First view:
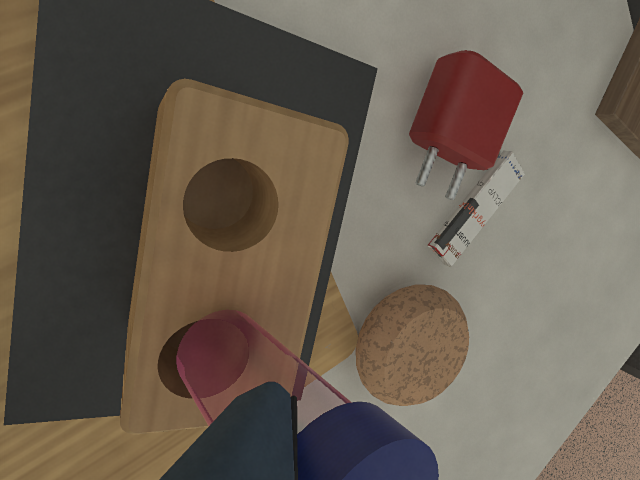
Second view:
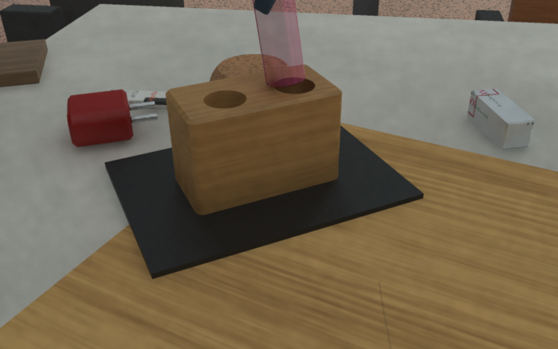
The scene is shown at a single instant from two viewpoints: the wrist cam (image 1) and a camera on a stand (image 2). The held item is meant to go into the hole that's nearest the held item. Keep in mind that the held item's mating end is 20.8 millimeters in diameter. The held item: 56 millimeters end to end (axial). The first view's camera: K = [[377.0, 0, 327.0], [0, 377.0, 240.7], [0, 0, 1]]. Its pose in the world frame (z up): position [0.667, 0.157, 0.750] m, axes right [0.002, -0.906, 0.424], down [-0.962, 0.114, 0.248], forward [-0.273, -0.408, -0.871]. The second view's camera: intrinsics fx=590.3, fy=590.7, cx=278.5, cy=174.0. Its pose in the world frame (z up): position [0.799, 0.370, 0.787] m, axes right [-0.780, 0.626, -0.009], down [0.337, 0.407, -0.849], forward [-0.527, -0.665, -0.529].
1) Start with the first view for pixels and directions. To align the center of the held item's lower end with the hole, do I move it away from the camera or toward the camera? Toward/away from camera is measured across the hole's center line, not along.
Away
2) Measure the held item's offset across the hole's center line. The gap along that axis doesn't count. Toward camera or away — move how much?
3 mm away from the camera.
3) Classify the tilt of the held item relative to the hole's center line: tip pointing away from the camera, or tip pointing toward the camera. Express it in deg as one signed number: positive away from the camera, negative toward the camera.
0
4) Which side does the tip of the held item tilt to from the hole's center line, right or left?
Left
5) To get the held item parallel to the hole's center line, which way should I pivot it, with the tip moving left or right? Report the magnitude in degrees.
Right, 10 degrees
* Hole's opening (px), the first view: (205, 359)
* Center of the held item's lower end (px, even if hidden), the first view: (219, 349)
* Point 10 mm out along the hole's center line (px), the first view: (211, 382)
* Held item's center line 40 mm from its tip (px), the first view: (307, 452)
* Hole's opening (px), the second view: (294, 85)
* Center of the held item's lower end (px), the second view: (285, 81)
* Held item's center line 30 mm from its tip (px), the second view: (277, 24)
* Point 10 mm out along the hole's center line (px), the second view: (294, 67)
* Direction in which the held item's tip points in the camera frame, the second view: [0.15, 0.89, 0.42]
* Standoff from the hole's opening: 2 mm
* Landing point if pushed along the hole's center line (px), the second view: (285, 85)
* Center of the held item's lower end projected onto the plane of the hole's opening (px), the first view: (218, 345)
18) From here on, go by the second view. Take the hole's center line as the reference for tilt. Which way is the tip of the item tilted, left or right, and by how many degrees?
Right, 8 degrees
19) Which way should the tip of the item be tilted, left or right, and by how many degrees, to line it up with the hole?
Left, 8 degrees
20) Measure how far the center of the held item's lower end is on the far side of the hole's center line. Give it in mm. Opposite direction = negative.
1
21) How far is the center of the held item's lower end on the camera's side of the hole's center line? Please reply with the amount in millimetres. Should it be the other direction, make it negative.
-1
